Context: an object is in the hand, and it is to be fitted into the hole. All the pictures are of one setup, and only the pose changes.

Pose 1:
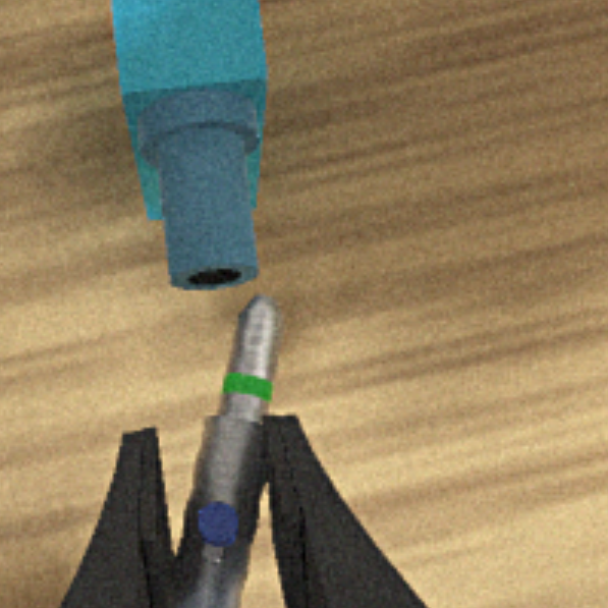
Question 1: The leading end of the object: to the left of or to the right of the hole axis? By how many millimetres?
5.9 mm right

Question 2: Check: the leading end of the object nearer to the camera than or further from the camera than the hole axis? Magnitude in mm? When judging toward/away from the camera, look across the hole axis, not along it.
2.6 mm nearer

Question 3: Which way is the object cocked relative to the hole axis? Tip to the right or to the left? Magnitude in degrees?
18° right
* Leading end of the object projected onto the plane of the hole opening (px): (261, 265)
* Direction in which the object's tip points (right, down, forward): [0.20, -0.96, 0.19]

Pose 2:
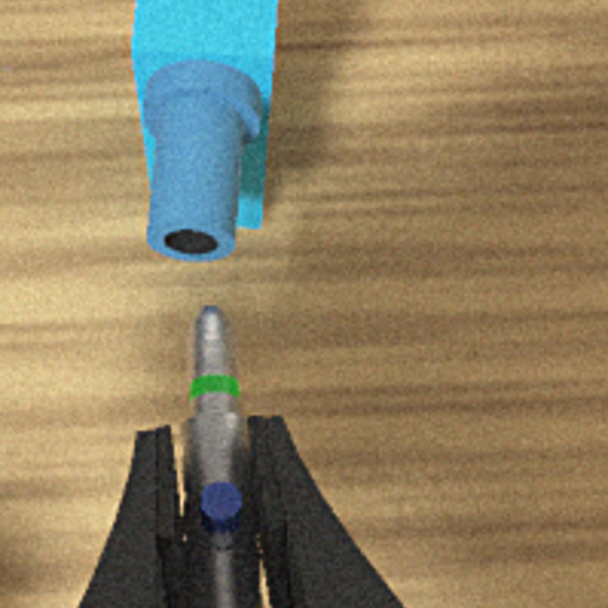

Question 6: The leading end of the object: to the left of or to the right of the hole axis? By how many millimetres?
3.2 mm right

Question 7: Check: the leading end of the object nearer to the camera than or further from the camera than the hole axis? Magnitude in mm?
2.5 mm further

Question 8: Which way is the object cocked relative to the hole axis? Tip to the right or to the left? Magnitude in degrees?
6° left
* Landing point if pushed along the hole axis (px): (214, 253)
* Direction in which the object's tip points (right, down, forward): [-0.04, -0.92, 0.39]

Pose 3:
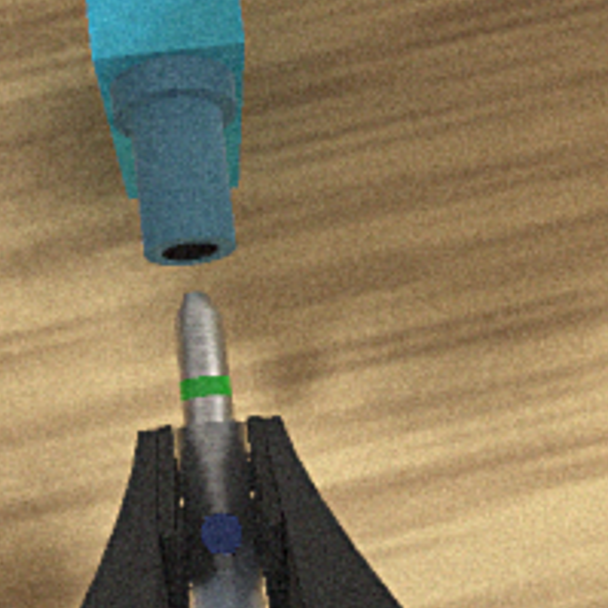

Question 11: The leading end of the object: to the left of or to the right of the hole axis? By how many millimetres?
0.0 mm

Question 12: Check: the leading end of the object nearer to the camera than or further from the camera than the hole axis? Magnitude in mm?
0.0 mm

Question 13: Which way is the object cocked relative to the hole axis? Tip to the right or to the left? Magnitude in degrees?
0°
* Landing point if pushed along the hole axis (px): (190, 251)
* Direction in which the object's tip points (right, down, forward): [-0.11, -0.99, 0.12]

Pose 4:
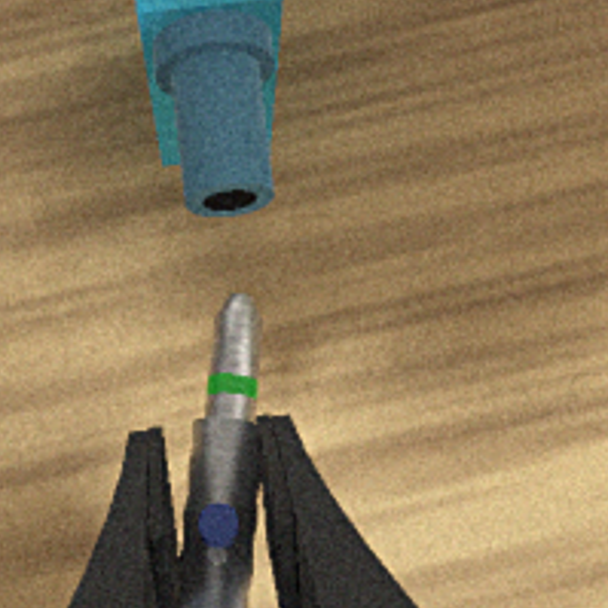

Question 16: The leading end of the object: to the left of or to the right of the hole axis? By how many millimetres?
0.1 mm left

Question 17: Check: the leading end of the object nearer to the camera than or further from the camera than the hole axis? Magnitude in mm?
1.4 mm nearer

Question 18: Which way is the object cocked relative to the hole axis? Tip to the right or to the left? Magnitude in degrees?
11° right
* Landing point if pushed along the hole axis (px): (229, 196)
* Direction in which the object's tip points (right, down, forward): [0.09, -0.98, 0.20]

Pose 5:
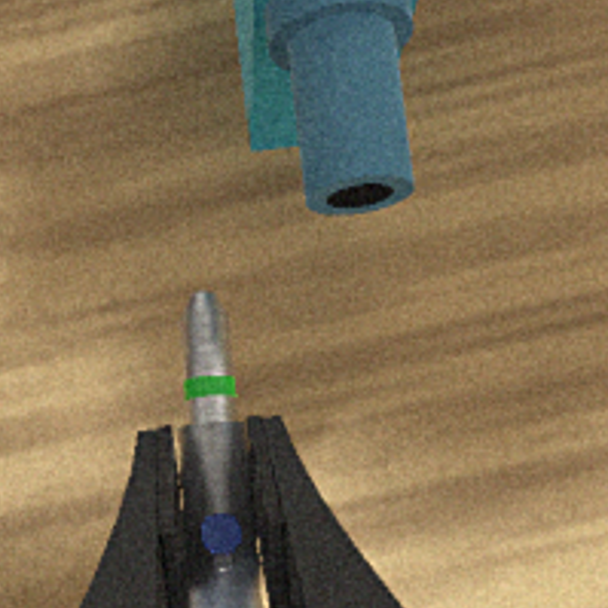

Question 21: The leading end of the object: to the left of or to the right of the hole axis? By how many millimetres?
18.4 mm left

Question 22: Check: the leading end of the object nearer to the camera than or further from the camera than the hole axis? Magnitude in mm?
16.0 mm further

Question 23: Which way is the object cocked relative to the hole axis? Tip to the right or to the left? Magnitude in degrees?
1° right
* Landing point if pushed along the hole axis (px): (199, 263)
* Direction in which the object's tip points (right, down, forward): [-0.08, -0.99, 0.12]

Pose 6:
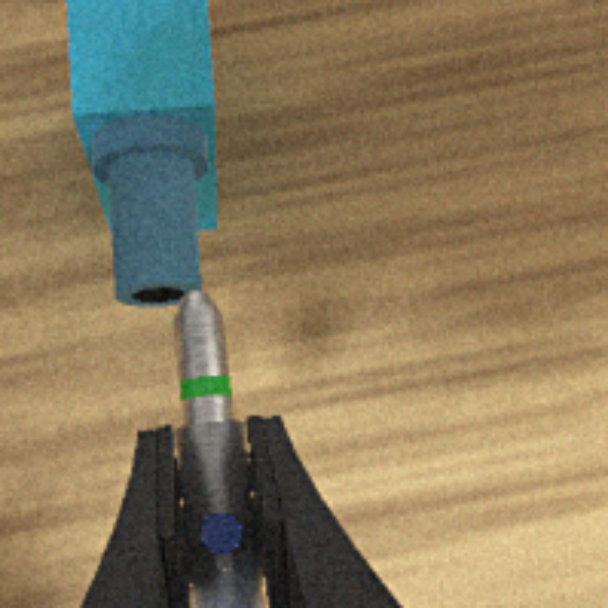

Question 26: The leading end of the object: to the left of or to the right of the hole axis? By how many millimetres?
4.5 mm right

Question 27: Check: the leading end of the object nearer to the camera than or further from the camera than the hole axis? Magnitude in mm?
9.1 mm nearer

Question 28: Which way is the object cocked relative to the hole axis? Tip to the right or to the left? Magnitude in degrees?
2° left
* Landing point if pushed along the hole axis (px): (193, 271)
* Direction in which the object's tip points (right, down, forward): [-0.11, -0.99, 0.12]

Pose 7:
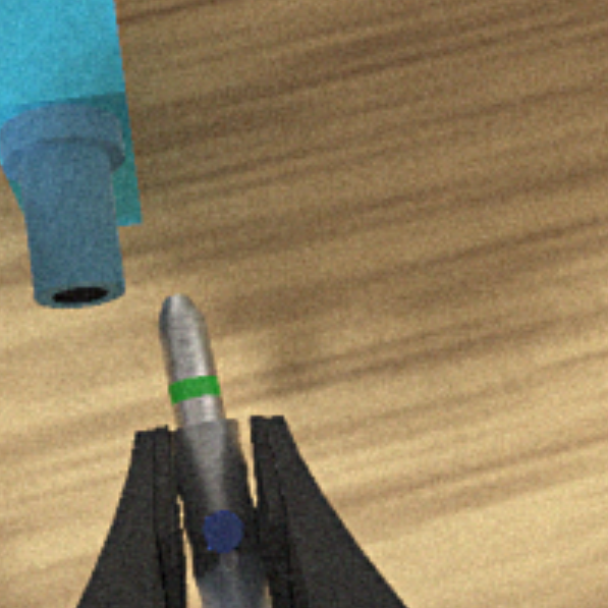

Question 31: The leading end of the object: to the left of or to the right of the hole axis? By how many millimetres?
11.4 mm right

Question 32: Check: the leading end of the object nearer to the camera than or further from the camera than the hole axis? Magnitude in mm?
2.7 mm nearer

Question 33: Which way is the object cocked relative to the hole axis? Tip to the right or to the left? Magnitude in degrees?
3° left
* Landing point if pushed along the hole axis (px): (173, 277)
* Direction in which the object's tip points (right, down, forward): [-0.20, -0.97, 0.14]

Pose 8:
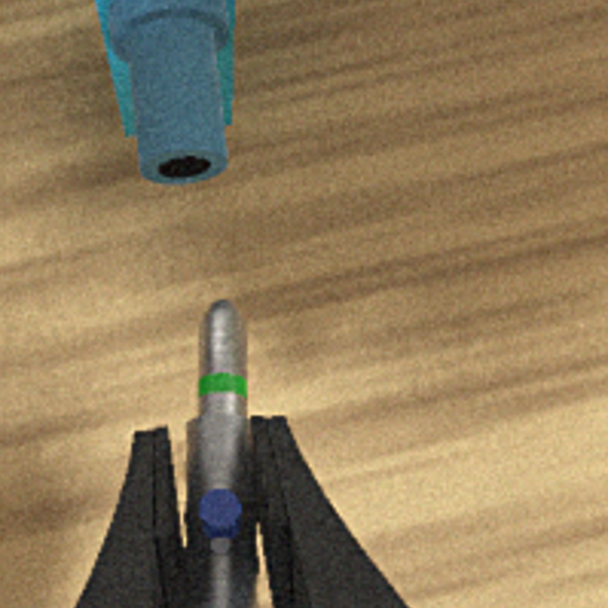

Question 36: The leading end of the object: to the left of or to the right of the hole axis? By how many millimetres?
2.8 mm right

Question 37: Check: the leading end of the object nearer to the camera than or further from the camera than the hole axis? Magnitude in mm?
0.6 mm further

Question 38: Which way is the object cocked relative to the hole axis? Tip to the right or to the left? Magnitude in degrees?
6° right
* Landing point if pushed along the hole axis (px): (206, 167)
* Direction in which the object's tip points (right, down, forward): [0.01, -0.94, 0.33]
